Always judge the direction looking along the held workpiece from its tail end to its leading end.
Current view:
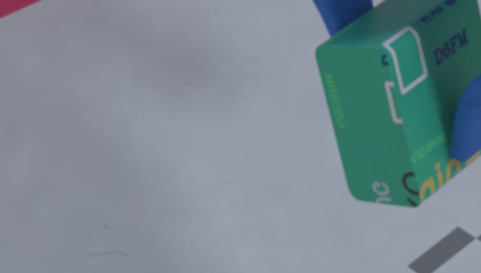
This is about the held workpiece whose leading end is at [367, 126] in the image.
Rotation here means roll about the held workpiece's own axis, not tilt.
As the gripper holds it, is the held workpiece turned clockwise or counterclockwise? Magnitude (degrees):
Clockwise, 22°

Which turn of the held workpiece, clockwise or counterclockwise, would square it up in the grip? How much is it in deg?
Counterclockwise, 22°
